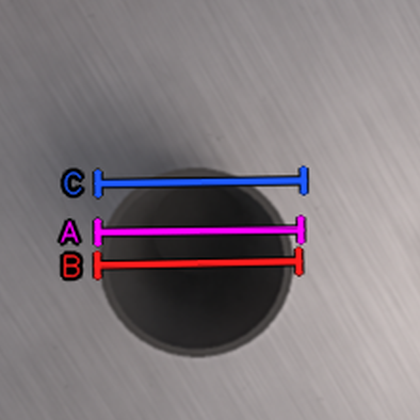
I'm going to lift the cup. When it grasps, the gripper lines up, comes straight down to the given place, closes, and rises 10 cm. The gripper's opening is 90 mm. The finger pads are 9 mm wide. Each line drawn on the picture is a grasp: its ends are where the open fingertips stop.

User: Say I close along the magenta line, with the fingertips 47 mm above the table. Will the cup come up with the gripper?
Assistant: Yes.
